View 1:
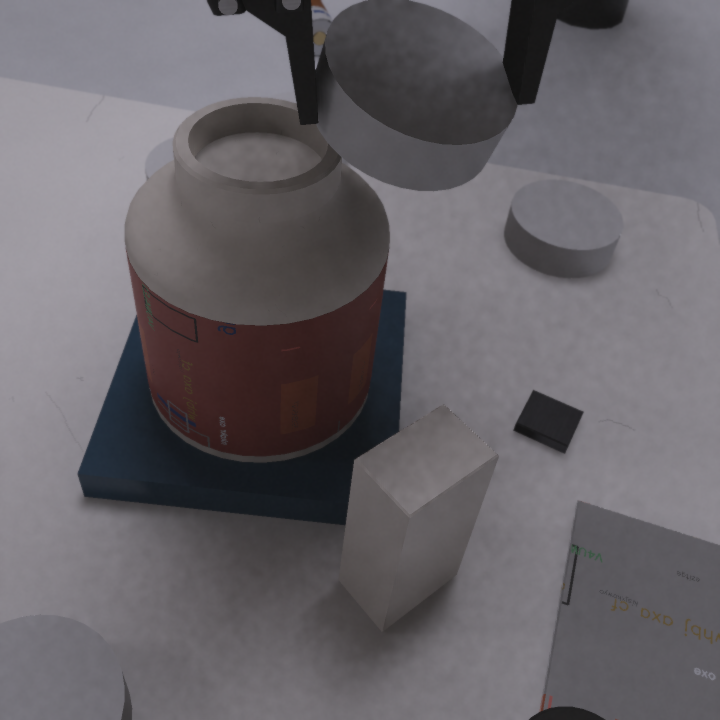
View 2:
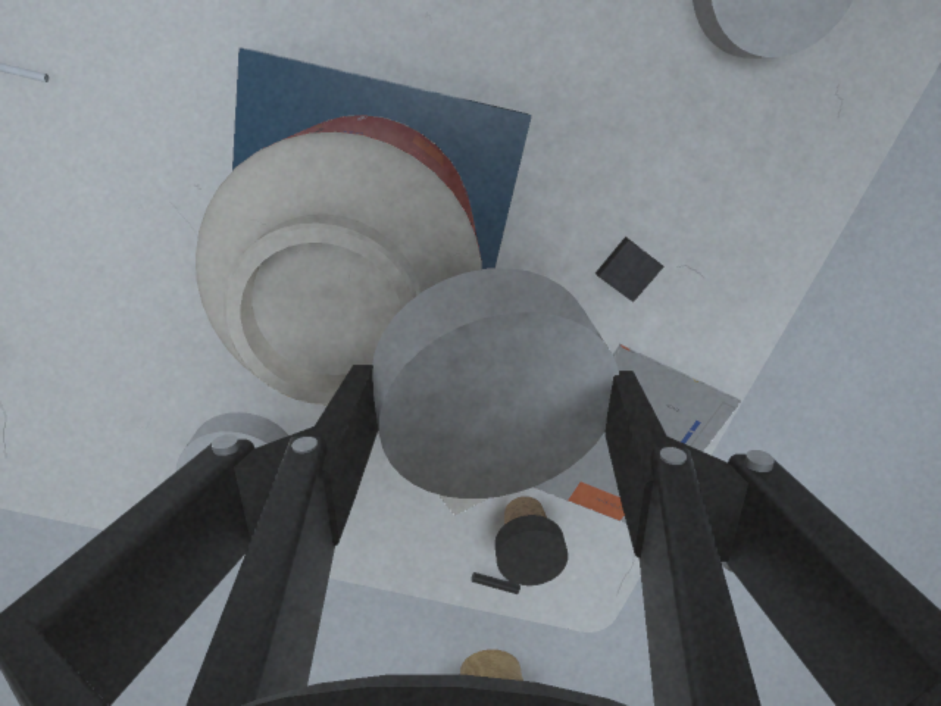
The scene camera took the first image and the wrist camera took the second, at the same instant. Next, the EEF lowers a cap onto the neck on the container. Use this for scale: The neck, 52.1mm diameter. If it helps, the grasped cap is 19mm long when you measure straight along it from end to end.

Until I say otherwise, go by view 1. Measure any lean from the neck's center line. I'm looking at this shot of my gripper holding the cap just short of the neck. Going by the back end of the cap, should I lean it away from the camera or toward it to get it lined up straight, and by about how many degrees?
Away from the camera, 11°
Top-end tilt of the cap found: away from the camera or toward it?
The top end is tilted 11° toward the camera.
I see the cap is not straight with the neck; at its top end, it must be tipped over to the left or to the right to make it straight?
It must be tipped to the left.
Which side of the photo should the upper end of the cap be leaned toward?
The left.
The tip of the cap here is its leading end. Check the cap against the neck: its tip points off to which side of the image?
Left
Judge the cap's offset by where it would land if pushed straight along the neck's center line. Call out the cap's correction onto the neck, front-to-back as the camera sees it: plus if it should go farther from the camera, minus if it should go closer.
+1.6 mm
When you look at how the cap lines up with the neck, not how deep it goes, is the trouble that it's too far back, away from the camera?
No
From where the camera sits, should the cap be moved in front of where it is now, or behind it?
behind
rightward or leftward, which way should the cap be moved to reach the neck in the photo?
leftward
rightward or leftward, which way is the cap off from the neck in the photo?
rightward
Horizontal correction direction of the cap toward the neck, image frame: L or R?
L
